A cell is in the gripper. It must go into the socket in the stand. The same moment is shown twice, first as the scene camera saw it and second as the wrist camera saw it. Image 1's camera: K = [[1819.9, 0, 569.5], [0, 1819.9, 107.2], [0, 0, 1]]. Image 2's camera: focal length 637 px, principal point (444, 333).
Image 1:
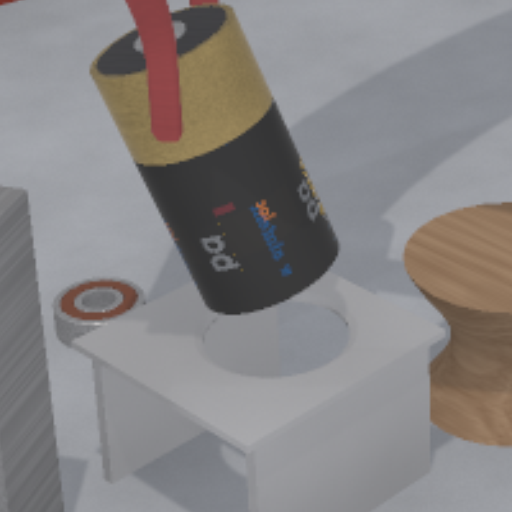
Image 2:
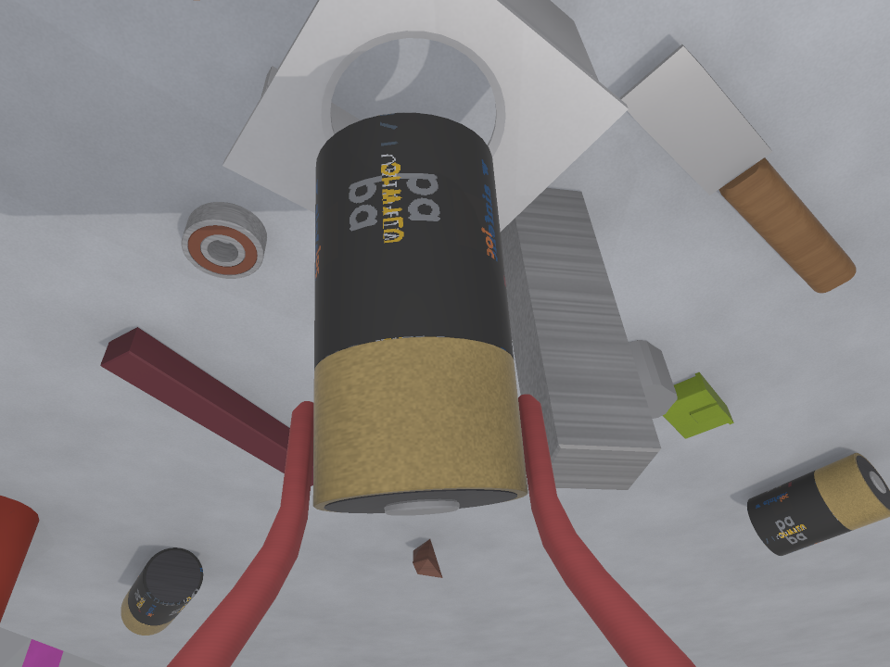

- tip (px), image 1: (272, 272)
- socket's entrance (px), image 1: (276, 332)
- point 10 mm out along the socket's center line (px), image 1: (274, 295)
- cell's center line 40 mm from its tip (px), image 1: (201, 123)
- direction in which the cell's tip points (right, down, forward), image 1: [0.32, 0.85, 0.41]
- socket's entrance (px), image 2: (414, 123)
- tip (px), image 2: (405, 170)
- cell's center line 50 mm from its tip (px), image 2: (418, 433)
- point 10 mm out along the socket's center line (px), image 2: (415, 151)
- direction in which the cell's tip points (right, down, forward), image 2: [-0.06, -0.94, 0.35]
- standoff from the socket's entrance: 14.8 mm
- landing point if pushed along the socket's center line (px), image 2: (404, 126)
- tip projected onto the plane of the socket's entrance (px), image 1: (274, 327)
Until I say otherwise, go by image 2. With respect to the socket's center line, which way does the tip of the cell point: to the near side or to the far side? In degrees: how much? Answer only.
near side, 20 degrees
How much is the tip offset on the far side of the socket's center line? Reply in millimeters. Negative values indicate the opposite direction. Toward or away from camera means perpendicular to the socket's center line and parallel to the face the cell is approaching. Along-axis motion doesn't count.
+0.8
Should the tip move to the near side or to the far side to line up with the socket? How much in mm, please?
near side, 0.8 mm
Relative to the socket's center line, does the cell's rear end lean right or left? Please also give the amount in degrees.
right, 1 degree
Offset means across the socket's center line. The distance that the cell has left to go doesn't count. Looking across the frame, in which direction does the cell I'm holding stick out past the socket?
To the left.
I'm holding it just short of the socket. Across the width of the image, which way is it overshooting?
To the left.
